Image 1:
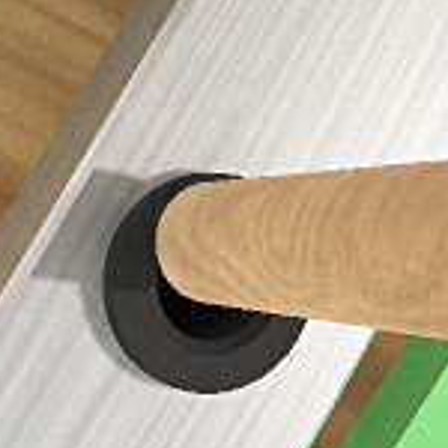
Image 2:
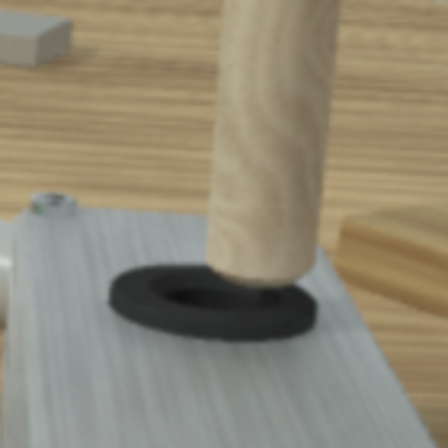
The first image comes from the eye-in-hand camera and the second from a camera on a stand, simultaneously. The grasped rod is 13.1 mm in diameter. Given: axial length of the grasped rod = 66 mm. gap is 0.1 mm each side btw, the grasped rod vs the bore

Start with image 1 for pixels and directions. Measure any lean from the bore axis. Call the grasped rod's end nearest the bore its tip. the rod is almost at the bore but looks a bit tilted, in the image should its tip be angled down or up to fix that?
its tip should be angled up.

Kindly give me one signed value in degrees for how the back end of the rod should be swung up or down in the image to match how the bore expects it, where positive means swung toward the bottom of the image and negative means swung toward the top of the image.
+3°

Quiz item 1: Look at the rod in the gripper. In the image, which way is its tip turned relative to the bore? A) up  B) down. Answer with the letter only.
B

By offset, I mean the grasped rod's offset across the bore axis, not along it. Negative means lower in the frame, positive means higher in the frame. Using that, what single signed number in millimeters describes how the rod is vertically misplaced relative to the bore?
+4 mm

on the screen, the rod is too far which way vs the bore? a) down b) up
b

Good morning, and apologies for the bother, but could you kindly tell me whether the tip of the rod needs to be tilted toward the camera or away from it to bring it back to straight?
Away

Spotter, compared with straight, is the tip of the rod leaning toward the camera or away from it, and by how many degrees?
Toward the camera, 5°

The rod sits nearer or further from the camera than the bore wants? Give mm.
Nearer, 3 mm.

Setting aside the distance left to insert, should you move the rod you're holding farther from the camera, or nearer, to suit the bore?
Farther

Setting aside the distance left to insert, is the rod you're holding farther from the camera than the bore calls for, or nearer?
Nearer
